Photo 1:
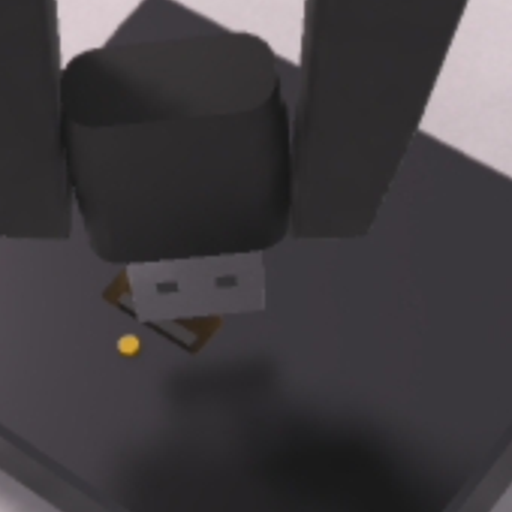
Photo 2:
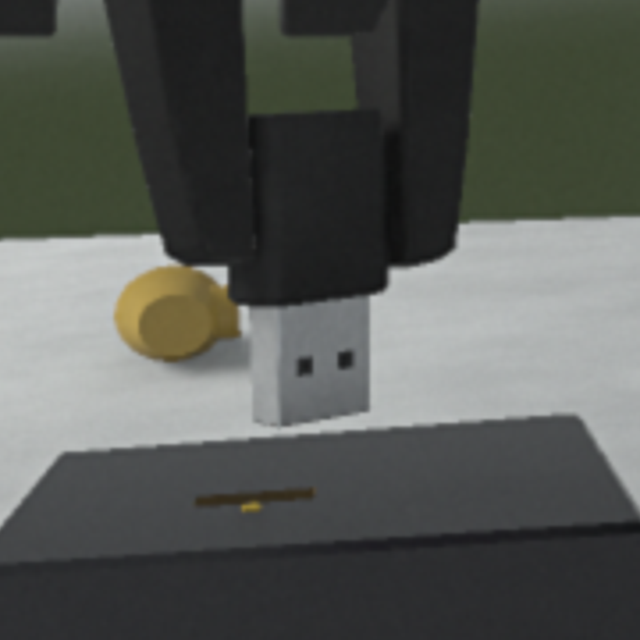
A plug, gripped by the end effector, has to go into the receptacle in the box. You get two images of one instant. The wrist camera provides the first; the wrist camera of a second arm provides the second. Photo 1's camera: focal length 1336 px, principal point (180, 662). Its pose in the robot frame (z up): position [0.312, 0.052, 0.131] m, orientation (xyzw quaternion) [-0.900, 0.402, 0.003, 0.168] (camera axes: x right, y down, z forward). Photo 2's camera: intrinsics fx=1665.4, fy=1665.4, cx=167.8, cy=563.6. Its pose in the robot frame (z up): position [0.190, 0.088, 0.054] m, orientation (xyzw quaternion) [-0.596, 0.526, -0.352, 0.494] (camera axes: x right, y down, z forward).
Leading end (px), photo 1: (200, 296)
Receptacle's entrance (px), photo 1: (161, 307)
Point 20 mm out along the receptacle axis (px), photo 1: (126, 181)
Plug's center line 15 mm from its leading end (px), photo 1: (185, 200)
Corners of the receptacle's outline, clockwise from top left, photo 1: (129, 260), (224, 319), (194, 355), (99, 296)
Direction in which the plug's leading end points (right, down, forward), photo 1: [0.09, 0.27, 0.96]
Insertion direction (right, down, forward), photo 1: [0.14, 0.30, 0.94]
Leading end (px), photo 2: (312, 417)
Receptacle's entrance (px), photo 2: (254, 497)
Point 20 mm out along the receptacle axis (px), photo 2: (237, 303)
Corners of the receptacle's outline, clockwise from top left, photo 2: (196, 496), (316, 487), (314, 499), (192, 507)
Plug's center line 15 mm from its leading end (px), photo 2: (309, 266)
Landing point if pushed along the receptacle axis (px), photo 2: (318, 493)
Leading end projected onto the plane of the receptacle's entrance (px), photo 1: (210, 340)
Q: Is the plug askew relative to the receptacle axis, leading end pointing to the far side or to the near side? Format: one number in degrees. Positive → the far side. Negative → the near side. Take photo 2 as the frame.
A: 0
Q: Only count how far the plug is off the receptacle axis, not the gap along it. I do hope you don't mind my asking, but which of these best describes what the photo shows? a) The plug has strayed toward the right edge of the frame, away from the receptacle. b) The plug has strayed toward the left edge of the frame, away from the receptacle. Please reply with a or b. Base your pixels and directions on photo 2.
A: a
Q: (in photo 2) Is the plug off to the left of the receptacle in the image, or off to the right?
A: It's off to the right.
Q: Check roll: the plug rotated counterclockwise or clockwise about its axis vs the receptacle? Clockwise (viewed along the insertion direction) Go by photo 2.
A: Counterclockwise
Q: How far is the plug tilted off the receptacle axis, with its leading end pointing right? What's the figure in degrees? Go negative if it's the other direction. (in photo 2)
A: -3
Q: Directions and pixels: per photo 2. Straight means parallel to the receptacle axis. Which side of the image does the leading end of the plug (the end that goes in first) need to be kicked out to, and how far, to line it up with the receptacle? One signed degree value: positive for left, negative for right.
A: -3°
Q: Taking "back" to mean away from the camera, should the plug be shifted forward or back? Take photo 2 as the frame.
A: back
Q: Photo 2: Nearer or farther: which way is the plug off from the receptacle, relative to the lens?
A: Nearer
